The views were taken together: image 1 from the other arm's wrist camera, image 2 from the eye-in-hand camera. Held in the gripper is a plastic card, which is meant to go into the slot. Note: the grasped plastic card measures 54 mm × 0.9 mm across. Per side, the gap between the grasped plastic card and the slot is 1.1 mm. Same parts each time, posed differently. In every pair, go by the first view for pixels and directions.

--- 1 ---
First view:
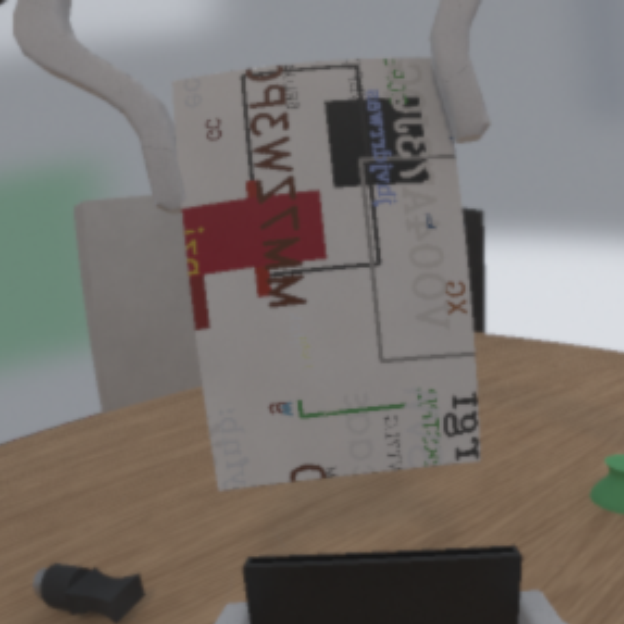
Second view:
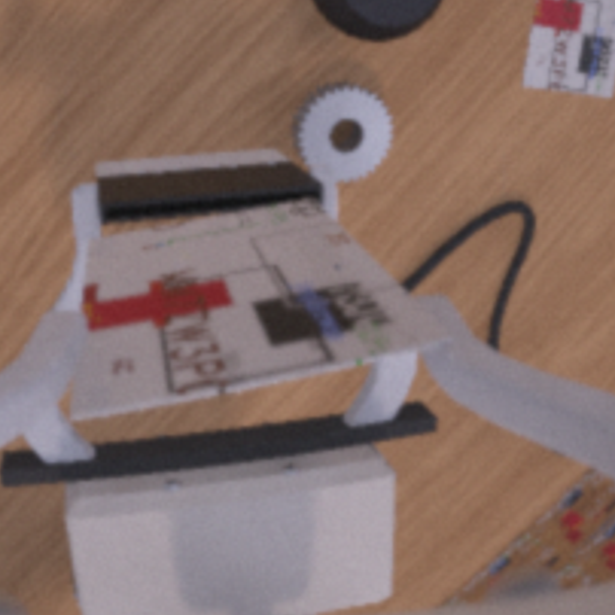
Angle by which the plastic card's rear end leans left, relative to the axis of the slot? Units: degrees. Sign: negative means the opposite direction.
+2.3
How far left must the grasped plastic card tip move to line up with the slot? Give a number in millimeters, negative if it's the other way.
-5.6
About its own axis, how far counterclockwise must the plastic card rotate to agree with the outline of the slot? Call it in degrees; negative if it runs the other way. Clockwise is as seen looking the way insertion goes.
-6.1
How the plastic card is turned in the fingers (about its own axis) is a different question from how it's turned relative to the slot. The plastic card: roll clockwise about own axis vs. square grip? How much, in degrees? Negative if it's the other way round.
-6.1
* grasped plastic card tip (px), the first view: (350, 475)
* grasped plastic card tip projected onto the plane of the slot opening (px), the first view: (355, 555)

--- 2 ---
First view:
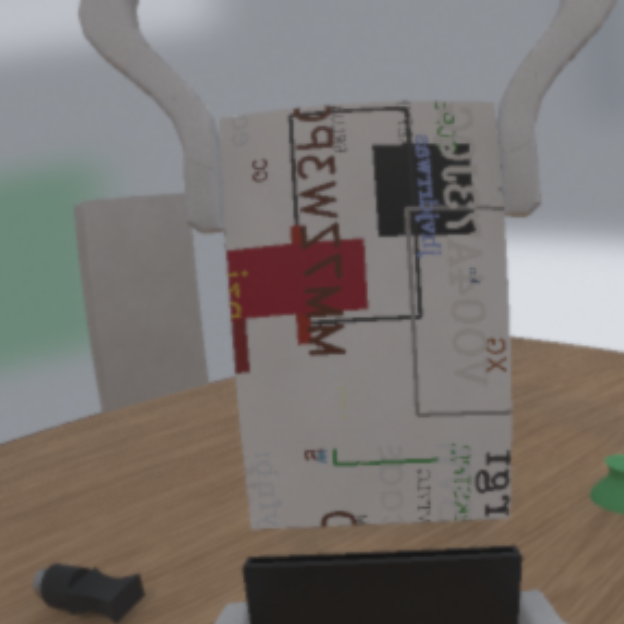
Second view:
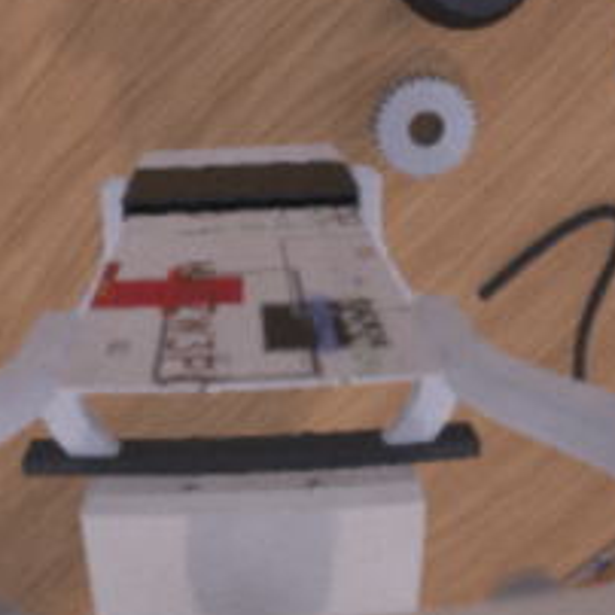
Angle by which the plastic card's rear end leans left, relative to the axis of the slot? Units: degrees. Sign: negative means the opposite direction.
0.0
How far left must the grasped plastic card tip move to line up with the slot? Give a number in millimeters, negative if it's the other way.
0.0
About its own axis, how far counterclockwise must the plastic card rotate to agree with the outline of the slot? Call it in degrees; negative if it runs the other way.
0.0
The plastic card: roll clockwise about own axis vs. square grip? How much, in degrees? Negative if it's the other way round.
0.0
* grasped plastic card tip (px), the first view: (380, 523)
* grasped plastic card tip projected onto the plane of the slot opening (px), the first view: (382, 555)

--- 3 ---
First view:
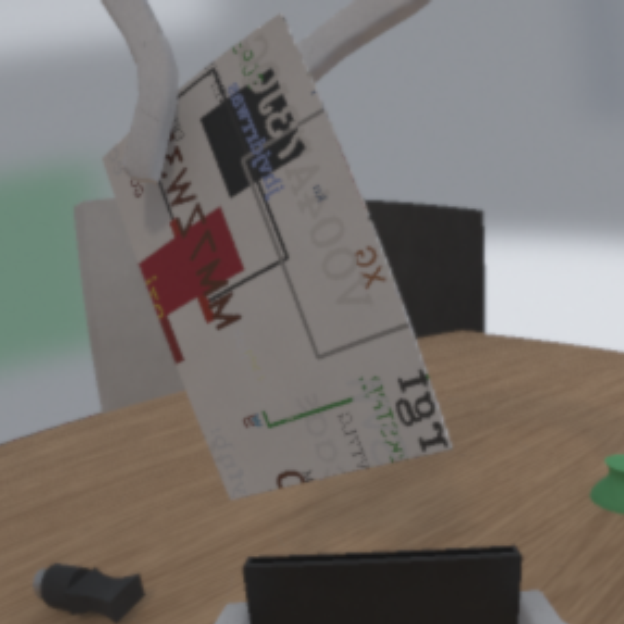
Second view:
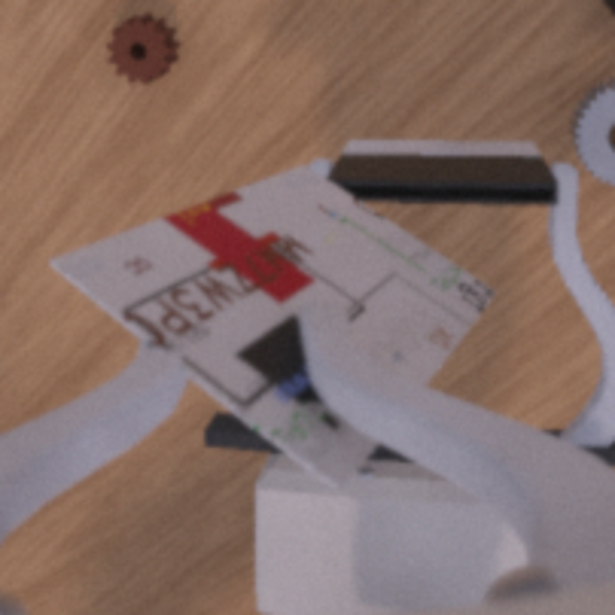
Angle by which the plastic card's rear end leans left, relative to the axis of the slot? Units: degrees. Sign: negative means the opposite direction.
+16.6
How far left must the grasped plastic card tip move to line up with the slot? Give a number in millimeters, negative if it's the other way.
-10.2
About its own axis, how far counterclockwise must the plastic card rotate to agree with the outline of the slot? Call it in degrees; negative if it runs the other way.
+28.0
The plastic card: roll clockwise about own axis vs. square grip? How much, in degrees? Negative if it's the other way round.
+28.8
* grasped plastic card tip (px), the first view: (326, 477)
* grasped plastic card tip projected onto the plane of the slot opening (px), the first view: (333, 564)

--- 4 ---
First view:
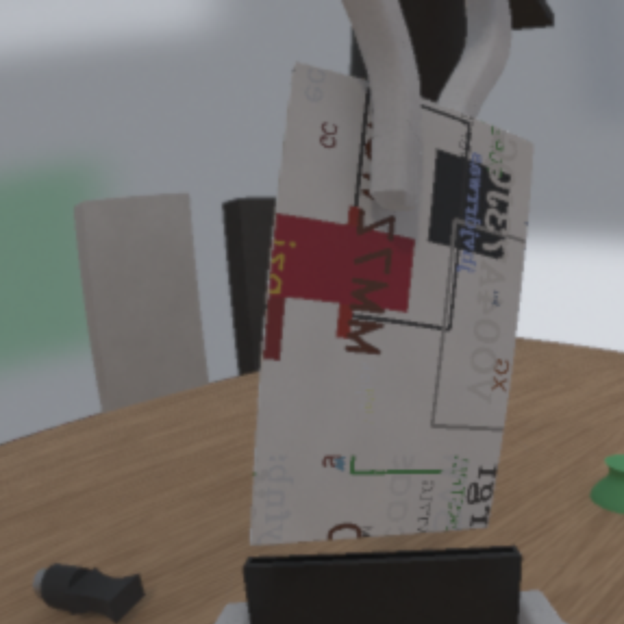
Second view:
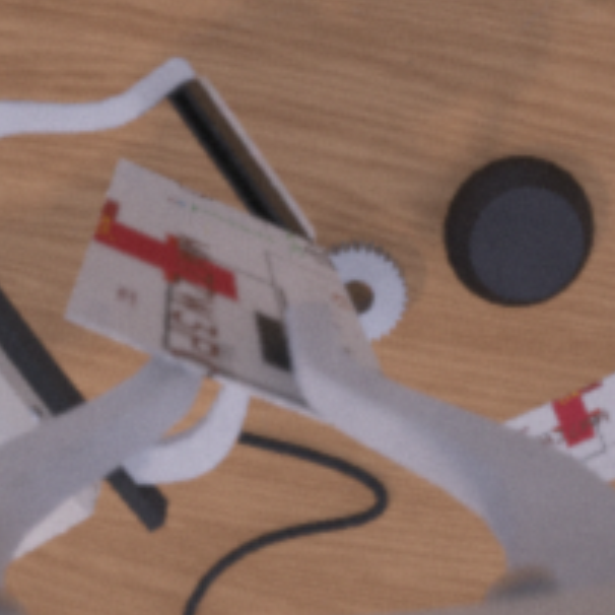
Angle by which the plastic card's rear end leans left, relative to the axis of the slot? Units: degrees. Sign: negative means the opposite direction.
-8.9
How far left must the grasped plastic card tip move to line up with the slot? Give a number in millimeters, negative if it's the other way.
+0.2
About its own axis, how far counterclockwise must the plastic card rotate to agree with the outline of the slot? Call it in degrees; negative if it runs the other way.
-28.9
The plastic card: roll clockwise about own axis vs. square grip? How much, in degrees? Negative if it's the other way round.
+28.3
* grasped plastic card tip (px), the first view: (382, 535)
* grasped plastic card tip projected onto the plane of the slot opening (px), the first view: (383, 565)

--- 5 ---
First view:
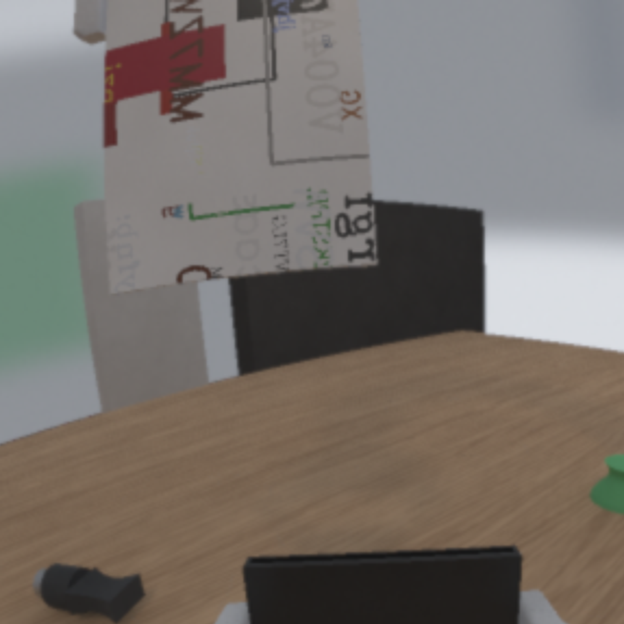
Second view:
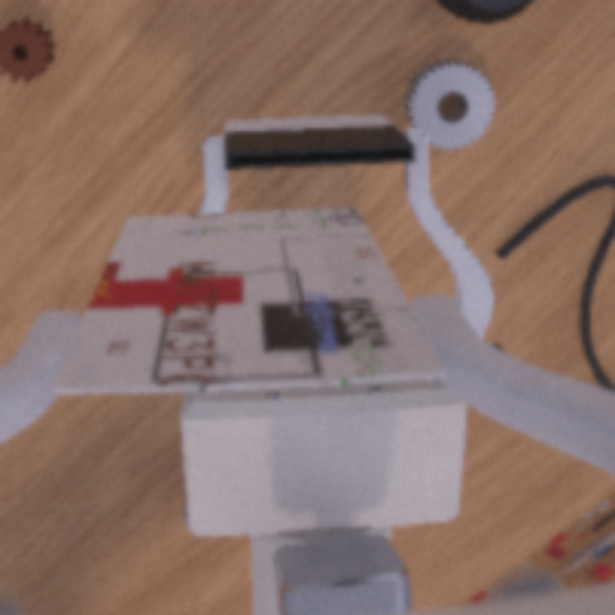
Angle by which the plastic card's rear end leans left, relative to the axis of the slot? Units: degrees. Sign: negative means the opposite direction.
0.0
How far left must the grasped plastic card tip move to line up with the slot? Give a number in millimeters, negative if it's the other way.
-25.0
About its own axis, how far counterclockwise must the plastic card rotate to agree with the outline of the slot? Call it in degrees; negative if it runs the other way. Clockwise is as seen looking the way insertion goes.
0.0
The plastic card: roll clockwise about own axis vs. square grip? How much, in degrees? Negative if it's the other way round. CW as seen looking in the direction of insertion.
0.0
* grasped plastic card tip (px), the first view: (237, 276)
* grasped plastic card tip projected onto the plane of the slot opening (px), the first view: (263, 560)
